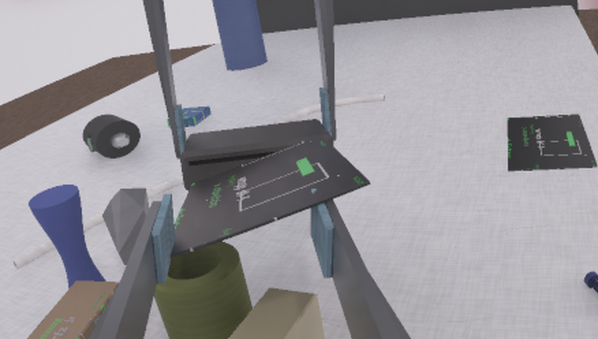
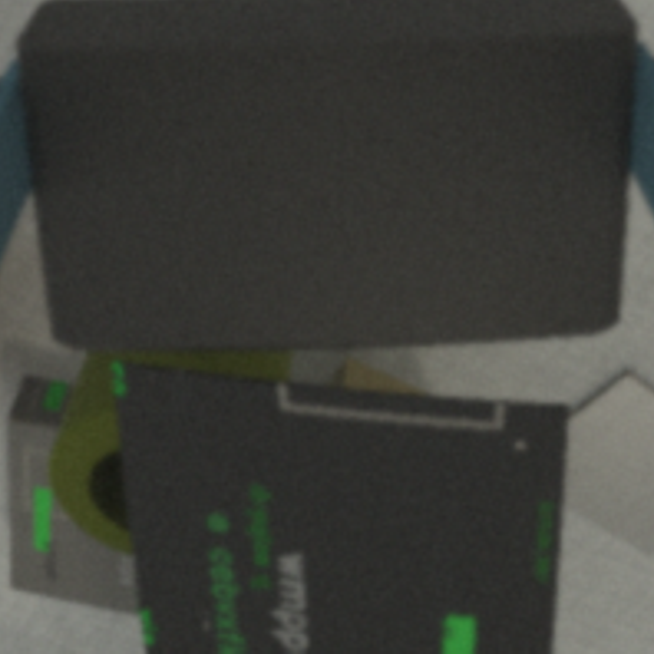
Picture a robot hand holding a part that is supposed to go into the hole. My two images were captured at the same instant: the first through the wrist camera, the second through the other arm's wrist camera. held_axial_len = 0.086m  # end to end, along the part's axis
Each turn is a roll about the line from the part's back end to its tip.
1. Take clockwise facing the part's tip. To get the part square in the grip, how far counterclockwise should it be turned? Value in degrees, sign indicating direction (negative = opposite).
19.3

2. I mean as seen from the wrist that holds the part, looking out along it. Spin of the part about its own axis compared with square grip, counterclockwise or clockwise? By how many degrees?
Counterclockwise, 19.3°

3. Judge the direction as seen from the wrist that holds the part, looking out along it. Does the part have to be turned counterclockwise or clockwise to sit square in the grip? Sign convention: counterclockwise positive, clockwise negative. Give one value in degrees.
-19.3

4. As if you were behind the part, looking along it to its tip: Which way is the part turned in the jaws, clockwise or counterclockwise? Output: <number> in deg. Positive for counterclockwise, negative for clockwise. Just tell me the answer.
19.3
